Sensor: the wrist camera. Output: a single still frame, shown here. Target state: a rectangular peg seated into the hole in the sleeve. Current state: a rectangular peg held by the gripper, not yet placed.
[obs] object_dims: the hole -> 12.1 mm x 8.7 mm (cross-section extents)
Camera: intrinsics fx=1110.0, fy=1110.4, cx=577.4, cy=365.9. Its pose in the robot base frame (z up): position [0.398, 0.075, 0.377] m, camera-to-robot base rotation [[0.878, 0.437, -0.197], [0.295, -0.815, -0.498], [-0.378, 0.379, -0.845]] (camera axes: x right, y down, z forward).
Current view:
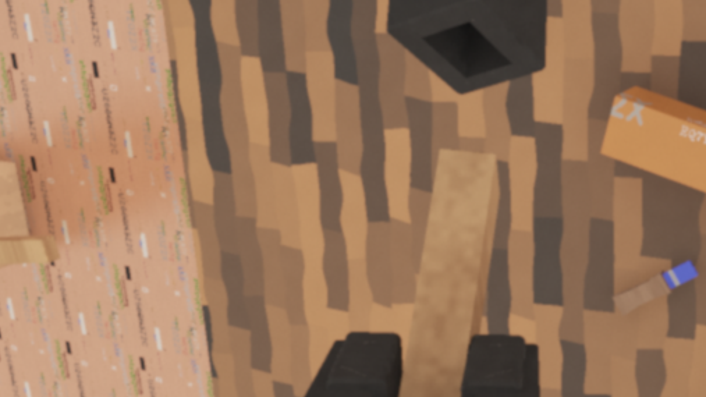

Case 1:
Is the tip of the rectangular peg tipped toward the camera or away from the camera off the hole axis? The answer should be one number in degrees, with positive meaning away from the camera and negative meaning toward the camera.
1
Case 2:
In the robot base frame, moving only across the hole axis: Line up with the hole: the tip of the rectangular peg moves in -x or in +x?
-x
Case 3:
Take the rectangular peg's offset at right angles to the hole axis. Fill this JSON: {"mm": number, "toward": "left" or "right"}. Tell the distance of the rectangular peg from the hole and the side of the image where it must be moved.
{"mm": 1.5, "toward": "left"}
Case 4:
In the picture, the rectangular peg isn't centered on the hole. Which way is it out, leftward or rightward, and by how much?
Rightward, 1.5 mm
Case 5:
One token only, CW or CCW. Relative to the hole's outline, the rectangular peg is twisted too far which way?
CW
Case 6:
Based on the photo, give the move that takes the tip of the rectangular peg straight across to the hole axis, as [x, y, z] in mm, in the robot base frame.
[-1.3, -0.3, 0.6]
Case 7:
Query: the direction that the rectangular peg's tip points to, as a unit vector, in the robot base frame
[-0.39, 0.62, -0.68]
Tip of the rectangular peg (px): (470, 170)
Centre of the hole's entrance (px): (467, 51)
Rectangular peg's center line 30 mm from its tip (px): (442, 359)
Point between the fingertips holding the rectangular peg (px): (438, 389)
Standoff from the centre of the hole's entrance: 20.6 mm
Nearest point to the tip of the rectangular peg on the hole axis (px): (460, 170)
